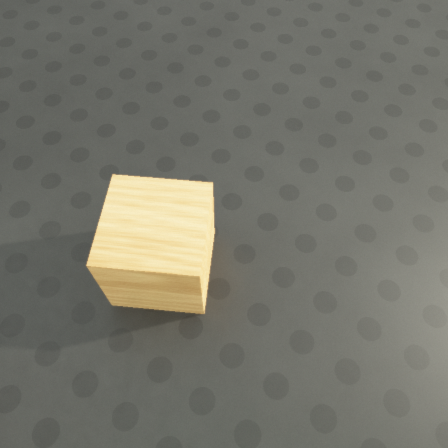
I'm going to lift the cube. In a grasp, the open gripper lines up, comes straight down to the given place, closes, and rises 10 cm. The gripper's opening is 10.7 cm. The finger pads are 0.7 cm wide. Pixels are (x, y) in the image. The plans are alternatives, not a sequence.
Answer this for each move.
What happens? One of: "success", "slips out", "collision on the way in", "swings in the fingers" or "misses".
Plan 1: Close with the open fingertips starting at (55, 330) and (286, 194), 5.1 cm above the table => misses
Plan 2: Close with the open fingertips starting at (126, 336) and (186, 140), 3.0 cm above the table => success
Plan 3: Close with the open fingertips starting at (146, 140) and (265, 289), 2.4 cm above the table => slips out
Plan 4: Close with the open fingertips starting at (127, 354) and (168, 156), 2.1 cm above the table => success
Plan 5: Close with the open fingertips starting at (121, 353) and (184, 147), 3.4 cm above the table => success
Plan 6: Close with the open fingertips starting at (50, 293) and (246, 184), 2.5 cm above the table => success
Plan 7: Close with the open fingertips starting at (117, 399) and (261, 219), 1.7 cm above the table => slips out
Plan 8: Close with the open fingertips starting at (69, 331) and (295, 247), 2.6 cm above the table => slips out
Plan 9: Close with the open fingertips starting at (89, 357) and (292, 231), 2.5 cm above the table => slips out
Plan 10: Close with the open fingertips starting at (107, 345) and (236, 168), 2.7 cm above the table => success
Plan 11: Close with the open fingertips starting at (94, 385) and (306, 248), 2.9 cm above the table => misses
